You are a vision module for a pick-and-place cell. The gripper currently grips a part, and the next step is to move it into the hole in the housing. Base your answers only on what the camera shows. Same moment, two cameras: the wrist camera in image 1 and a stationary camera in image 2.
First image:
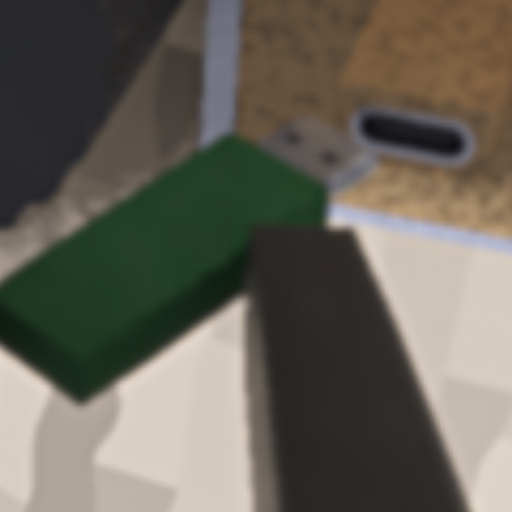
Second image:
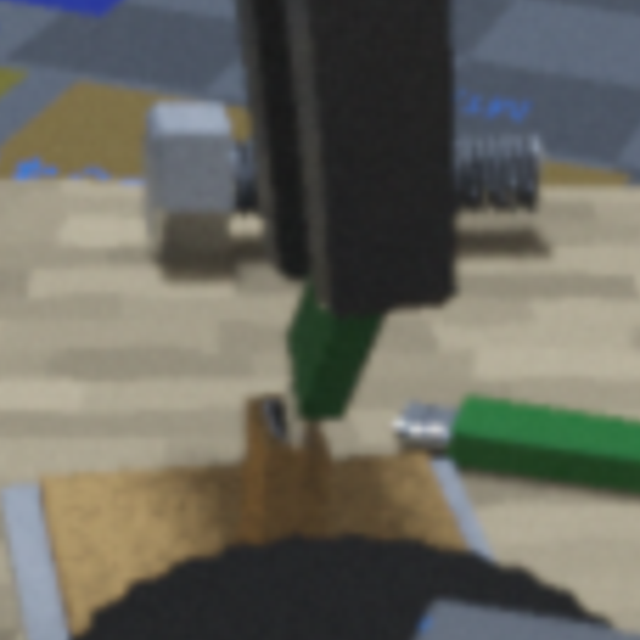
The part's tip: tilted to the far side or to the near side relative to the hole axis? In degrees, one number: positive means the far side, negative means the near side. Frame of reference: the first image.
-13
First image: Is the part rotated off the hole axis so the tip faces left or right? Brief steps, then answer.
Tip at [339, 141]
30 mm back along its center line: [60, 329]
If it were straight, that would be at [238, 369]
The difference has a component of 186.1 px left
At about 14.46 px/mm, that's 186.1 / 14.46 = 12.9 mm
Its back end leans asin(12.9 / 30) = 25° that way, so its tip points right
So: right
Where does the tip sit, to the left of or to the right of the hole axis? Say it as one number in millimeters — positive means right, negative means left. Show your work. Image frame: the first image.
Tip at [339, 141], hole at [412, 135]
Gap along the axis ≈ 2.9 mm
Pushed straight in, it lands at [347, 123]
Its miss has a component of 64.6 px left
Scale that way ≈ 12.6 px/mm
Offset = 64.6 / 12.6 = 5.1 mm
So: -5.1
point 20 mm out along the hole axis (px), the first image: [357, 276]
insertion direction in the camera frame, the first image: [0.32, -0.50, 0.80]
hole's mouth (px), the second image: [287, 419]
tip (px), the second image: [298, 418]
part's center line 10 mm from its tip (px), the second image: [320, 361]
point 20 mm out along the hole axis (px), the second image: [296, 246]
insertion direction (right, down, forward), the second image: [-0.10, 0.92, 0.37]
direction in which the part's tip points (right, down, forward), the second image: [-0.32, 0.64, 0.70]
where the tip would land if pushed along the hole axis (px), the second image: [296, 443]
